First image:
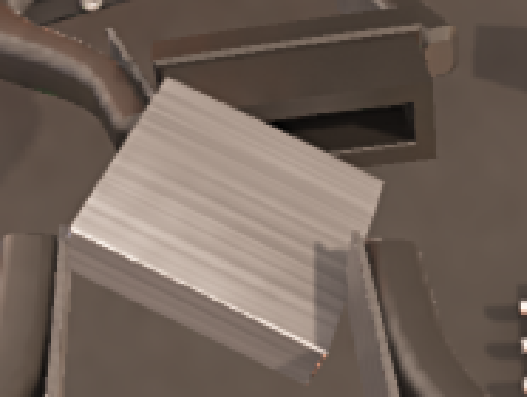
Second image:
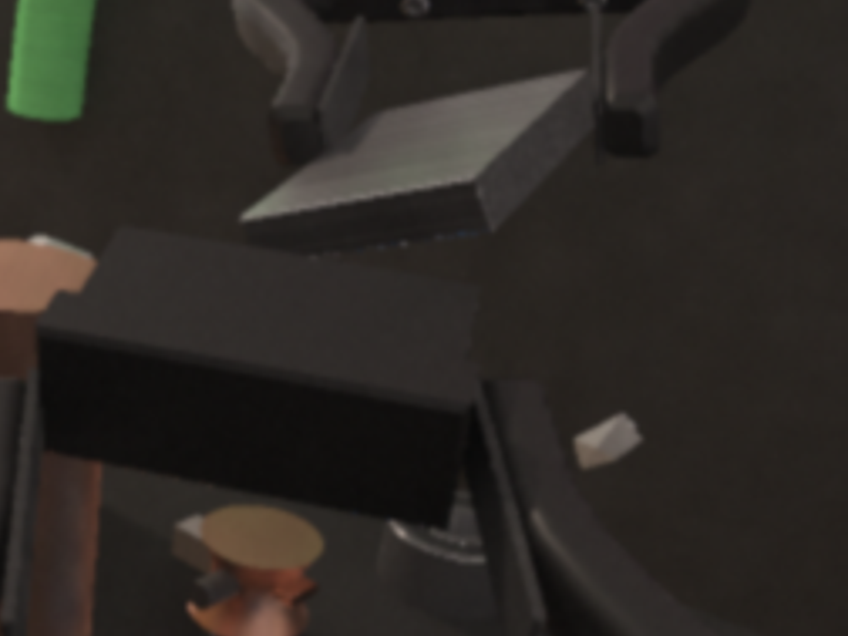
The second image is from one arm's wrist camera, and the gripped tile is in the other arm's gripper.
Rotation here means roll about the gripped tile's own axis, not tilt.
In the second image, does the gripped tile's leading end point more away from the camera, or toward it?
Toward
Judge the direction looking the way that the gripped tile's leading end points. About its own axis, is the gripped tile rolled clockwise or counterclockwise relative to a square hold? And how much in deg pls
Clockwise, 16.2°
